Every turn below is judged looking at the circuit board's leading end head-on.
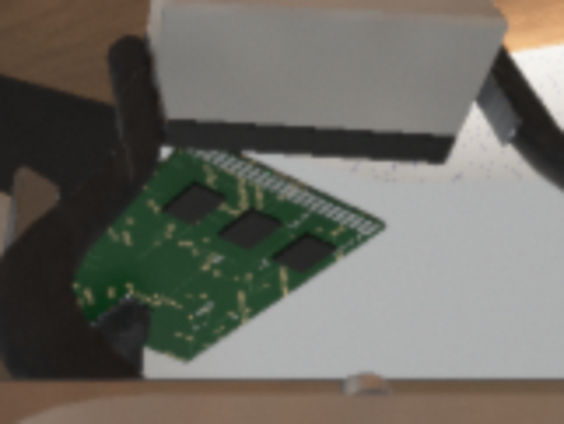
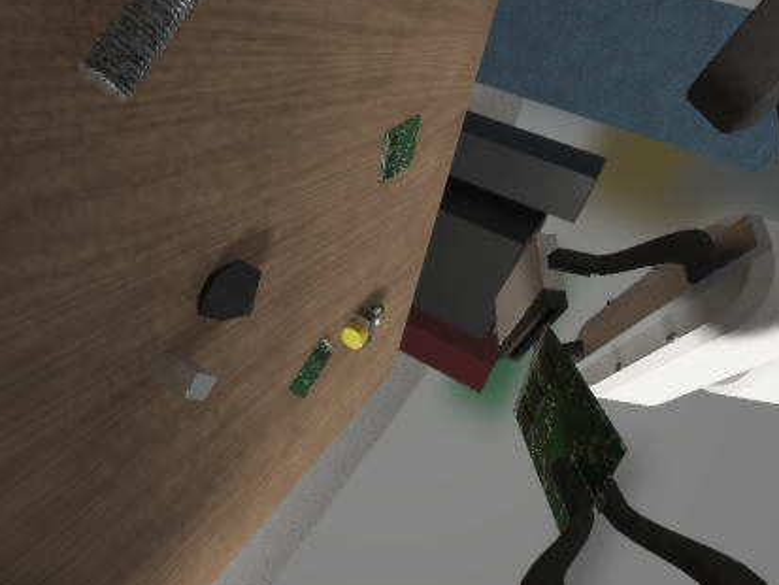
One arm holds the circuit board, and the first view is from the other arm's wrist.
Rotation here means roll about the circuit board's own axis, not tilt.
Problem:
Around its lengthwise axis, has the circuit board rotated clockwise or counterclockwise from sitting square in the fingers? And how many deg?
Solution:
counterclockwise, 9°
